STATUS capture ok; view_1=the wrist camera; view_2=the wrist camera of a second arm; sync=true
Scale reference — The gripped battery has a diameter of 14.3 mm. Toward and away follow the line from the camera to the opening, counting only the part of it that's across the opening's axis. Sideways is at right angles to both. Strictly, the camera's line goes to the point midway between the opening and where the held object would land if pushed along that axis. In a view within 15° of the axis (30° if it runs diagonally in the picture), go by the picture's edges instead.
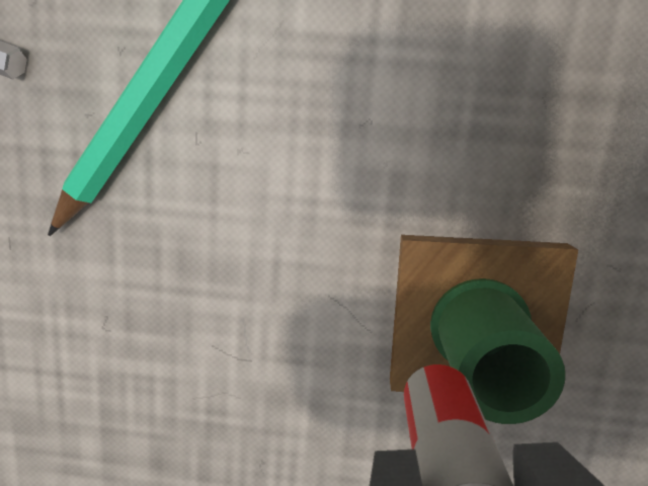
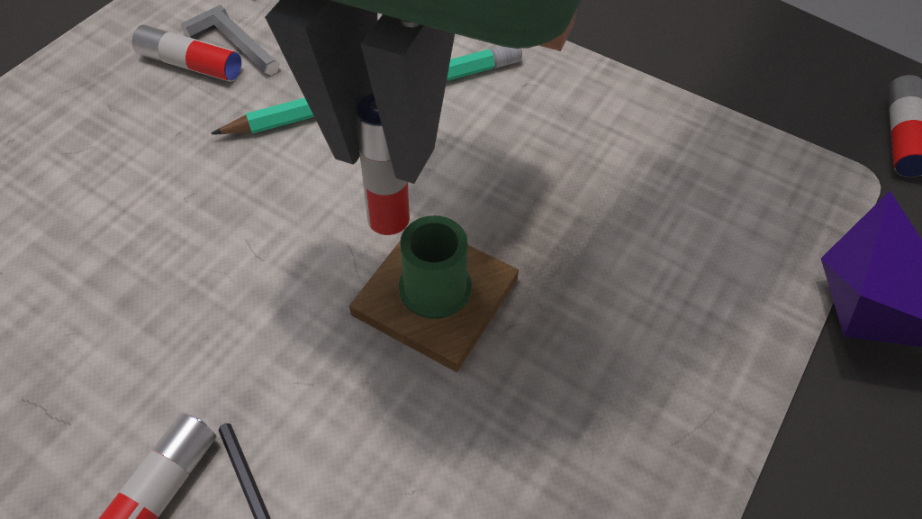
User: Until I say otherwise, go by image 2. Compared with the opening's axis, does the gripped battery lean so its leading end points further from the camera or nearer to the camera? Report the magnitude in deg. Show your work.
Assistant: Leading end at [388, 219]
30 mm back along its center line: [383, 157]
If it were straight, that would be at [381, 159]
The difference has a component of 2.7 px further from the camera
At about 2.44 px/mm, that's 2.7 / 2.44 = 1.1 mm
Its tail end leans asin(1.1 / 30) = 2° that way, so its leading end points nearer to the camera
So: Nearer, 2°
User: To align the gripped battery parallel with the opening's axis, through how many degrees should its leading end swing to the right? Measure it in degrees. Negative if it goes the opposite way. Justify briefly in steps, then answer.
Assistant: Leading end at [388, 219]
30 mm back along its center line: [383, 157]
If it were straight, that would be at [381, 159]
The difference has a component of 1.8 px to the right
At about 3.27 px/mm, that's 1.8 / 3.27 = 0.6 mm
Its tail end leans asin(0.6 / 30) = 1° that way, so its leading end points to the left
So: +1
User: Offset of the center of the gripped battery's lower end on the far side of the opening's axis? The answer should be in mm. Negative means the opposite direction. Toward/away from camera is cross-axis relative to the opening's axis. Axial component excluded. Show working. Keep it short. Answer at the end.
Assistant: Image 2: leading end at [388, 219], opening at [433, 242]
Image 1: leading end at [437, 394], opening at [510, 378]
Let g be the gap along the axis, d the offset away from image 2's camera, and s the offset to the right in image 2
s ≈ -14.8 mm
In image 2 it looks 8.3 mm out along the axis: 0.58 g + 0.81 d + 0.04 s = 8.3
In image 1 it looks -3.4 mm out along the axis: 0.56 g - 0.83 d - 0.03 s = -3.4
Solving: g = 4.6 mm, d = 7.7 mm
So: +7.7
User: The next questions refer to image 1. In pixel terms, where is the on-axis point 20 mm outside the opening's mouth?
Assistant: [545, 438]
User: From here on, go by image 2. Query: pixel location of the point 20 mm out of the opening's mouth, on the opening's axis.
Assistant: [432, 205]
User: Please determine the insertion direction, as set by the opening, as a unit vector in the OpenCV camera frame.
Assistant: [-0.01, 0.56, 0.83]
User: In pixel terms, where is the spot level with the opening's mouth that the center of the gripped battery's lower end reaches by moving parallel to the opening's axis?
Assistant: [389, 227]
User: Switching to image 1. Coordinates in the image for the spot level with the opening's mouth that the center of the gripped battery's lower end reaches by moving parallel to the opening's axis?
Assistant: [434, 383]
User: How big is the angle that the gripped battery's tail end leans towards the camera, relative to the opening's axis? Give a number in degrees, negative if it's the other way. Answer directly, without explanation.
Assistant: +2
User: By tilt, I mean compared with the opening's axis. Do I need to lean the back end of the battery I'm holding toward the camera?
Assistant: No.
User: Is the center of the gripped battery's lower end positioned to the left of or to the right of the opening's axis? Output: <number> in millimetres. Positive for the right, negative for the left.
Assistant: -15.8
